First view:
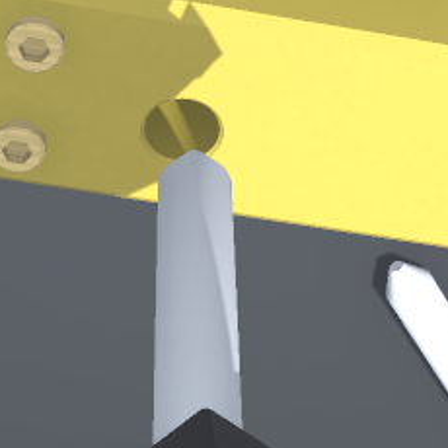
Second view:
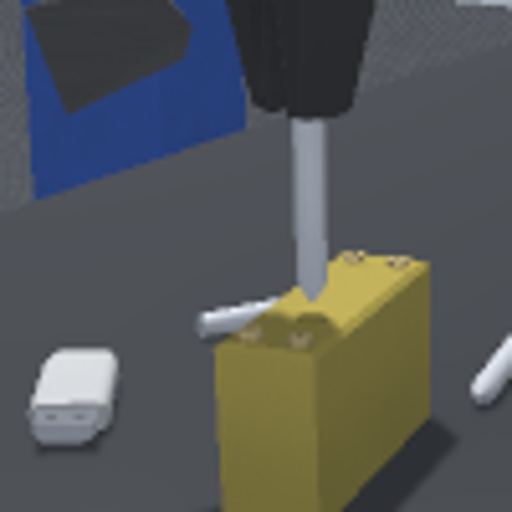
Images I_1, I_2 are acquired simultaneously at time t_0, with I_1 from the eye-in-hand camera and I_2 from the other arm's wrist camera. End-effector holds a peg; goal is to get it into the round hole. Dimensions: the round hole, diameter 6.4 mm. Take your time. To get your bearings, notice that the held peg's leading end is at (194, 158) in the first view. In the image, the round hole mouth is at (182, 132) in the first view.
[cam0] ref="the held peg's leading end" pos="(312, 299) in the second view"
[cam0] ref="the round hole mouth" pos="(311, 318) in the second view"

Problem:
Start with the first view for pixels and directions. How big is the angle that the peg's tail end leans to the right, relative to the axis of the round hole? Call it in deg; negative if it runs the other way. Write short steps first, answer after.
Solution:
Tip at (194, 158)
20 mm back along its center line: (196, 323)
If it were straight, that would be at (196, 323)
The difference has a component of 0.0 px to the right
At about 13.75 px/mm, that's 0.0 / 13.75 = 0.0 mm
Its tail end leans asin(0.0 / 20) = 0° that way
Answer: 0
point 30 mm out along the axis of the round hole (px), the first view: (182, 385)
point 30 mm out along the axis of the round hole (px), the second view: (307, 171)
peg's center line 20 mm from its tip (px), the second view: (310, 201)
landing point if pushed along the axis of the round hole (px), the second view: (313, 316)
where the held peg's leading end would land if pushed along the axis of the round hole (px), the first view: (194, 133)
